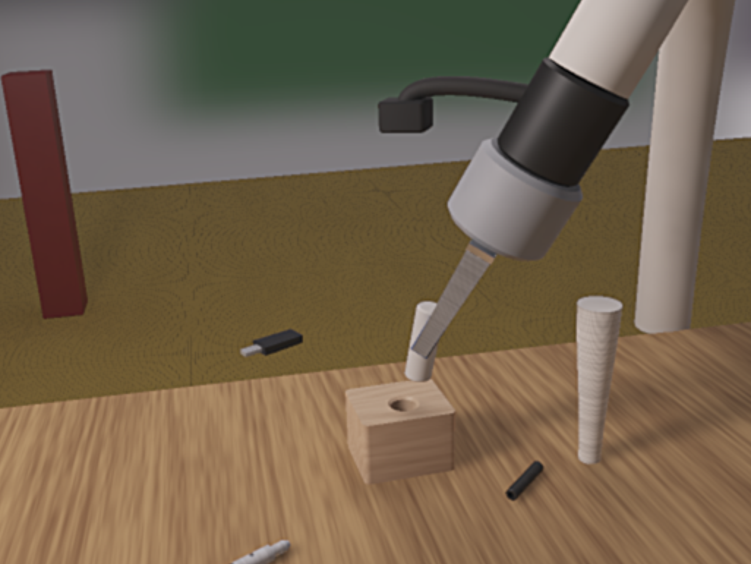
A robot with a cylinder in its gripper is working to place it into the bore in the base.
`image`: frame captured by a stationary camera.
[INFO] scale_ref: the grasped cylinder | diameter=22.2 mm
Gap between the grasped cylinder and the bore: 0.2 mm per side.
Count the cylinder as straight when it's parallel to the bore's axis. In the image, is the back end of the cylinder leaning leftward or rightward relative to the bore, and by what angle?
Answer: Rightward, 10°
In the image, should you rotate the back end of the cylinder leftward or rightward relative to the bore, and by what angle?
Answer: Leftward, 10°
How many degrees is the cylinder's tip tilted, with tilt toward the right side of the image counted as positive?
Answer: -10°
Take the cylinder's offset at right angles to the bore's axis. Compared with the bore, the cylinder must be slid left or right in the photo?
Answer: Left
